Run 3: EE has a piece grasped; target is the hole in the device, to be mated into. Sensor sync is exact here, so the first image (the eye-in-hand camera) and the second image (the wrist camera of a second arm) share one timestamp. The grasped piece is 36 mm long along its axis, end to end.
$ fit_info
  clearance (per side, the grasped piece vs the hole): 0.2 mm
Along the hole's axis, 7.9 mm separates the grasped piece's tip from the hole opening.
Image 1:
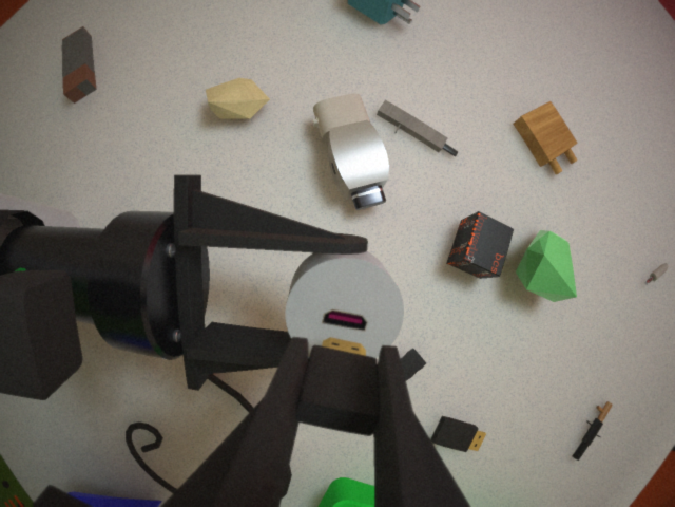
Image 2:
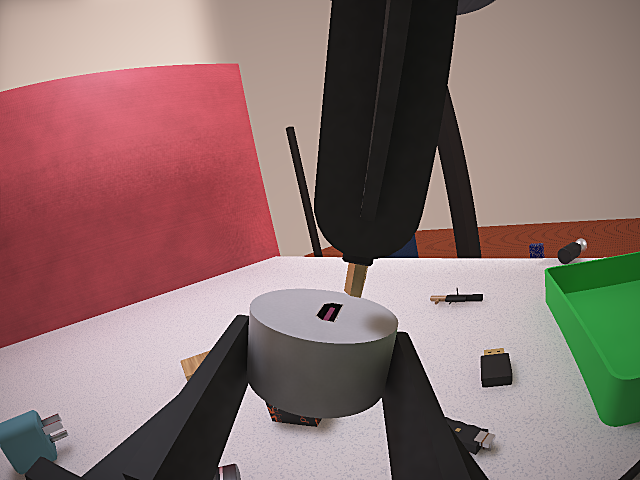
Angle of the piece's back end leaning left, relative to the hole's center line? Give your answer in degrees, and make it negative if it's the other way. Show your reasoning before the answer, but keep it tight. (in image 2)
Leading end at [354, 286]
10 mm back along its center line: [361, 250]
If it were straight, that would be at [360, 248]
The difference has a component of 1.0 px right
At about 3.94 px/mm, that's 1.0 / 3.94 = 0.3 mm
Its back end leans asin(0.3 / 10) = 2° that way, so its leading end points left
Answer: -2
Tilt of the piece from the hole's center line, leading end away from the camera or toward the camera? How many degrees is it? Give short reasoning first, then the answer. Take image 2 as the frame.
Leading end at [354, 286]
10 mm back along its center line: [361, 250]
If it were straight, that would be at [360, 248]
The difference has a component of 0.7 px toward the camera
At about 0.61 px/mm, that's 0.7 / 0.61 = 1.1 mm
Its back end leans asin(1.1 / 10) = 6° that way, so its leading end points away from the camera
Answer: away, 6 degrees
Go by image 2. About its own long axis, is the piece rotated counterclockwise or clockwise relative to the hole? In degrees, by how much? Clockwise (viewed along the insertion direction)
counterclockwise, 1 degree
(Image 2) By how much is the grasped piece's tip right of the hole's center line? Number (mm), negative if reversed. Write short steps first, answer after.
Leading end at [354, 286], hole at [329, 311]
Gap along the axis ≈ 7.9 mm
Pushed straight in, it lands at [350, 314]
Its miss has a component of 21.6 px right
Scale that way ≈ 3.74 px/mm
Offset = 21.6 / 3.74 = 5.8 mm
Answer: 5.8
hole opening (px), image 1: [345, 319]
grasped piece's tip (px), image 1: [344, 346]
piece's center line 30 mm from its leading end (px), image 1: [338, 403]
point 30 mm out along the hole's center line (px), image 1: [354, 366]
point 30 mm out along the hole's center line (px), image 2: [343, 198]
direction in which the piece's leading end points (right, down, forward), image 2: [-0.13, 0.96, 0.26]
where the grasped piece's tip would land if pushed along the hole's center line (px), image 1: [342, 335]
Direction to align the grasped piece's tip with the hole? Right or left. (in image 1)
right
